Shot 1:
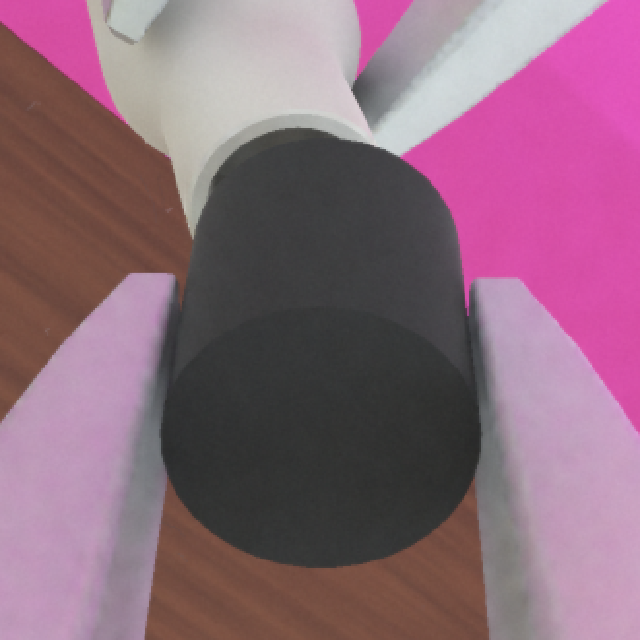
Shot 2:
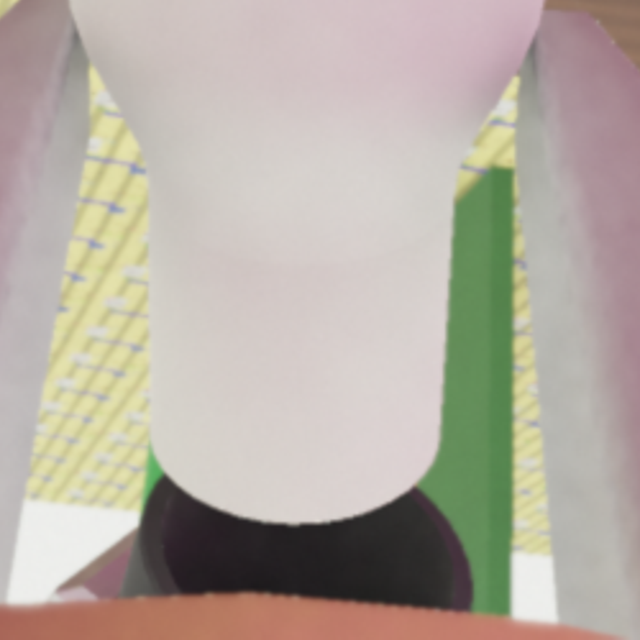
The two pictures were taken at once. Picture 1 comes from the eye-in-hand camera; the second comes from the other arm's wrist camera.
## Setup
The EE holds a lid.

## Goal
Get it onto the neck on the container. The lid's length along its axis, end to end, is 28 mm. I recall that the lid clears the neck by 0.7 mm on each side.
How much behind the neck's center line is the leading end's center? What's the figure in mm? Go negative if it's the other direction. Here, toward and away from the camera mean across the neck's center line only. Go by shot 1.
0.5
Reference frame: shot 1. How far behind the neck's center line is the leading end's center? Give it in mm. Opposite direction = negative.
0.5
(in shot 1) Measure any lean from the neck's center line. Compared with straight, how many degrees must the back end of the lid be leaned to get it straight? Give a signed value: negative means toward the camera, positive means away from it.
+7°
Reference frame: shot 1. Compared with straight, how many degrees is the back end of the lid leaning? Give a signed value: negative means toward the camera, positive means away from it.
-7°
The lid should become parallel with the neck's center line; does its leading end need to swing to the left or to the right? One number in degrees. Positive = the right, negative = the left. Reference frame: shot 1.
-11
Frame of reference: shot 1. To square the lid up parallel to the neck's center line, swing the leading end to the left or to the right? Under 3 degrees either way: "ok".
left
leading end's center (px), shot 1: x=326, y=256
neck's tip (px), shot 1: x=290, y=203
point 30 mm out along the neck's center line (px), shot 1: x=363, y=397
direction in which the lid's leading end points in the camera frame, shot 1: [-0.02, -0.49, 0.87]
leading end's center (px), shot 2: x=309, y=551
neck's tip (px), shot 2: x=294, y=431
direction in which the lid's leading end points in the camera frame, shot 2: [0.25, -0.85, -0.47]
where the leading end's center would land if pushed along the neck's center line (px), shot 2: x=312, y=438
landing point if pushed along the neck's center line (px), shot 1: x=305, y=202
